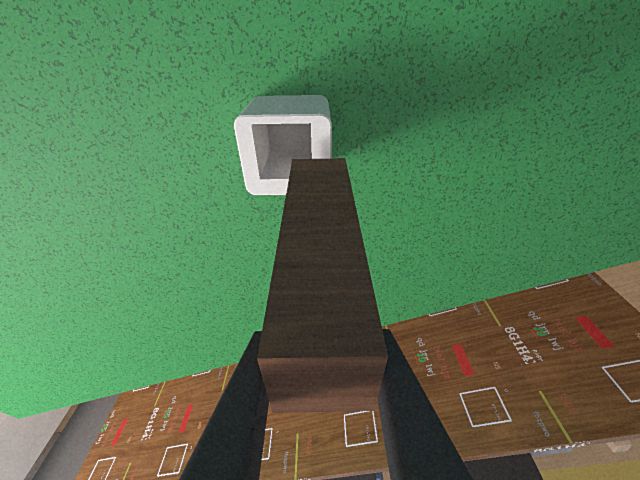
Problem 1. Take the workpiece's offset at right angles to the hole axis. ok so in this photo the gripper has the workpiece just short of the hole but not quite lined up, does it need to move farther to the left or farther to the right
farther to the left

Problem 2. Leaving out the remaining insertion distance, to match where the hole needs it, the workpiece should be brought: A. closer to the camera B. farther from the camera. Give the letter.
A

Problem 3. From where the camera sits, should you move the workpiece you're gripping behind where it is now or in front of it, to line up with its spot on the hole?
In front

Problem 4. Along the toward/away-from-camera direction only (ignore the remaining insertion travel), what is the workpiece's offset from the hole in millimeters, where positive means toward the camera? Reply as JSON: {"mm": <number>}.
{"mm": -13.1}
